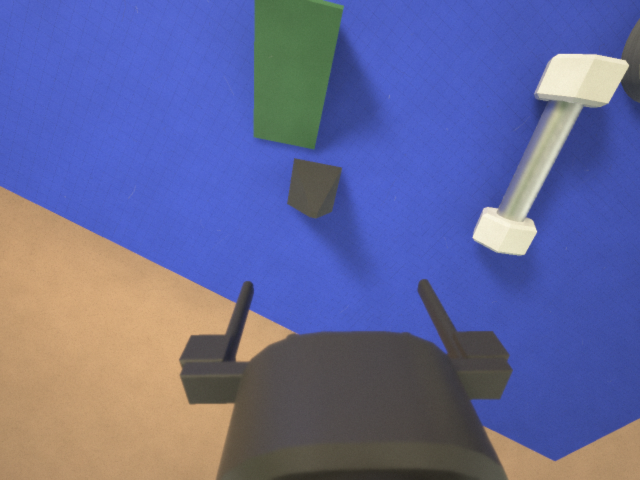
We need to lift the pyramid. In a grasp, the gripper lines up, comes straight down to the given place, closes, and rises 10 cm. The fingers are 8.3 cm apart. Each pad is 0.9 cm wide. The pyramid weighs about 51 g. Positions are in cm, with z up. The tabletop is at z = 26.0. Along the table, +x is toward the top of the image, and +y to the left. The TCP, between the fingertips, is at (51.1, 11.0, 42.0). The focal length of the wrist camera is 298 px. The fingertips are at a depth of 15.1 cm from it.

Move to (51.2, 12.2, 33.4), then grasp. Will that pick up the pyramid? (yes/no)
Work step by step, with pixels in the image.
Open fingertips: (257, 217) and (367, 216)
Their height above the table: 7.4 cm
Way in: clear.
Between the pads: nothing. They close 0.3 cm short of it.
Answer: no

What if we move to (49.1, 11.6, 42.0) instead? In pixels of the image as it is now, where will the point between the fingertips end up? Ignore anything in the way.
(322, 317)

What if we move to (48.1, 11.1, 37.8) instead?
(329, 284)

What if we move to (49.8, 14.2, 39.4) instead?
(278, 278)

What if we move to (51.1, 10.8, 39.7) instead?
(336, 263)
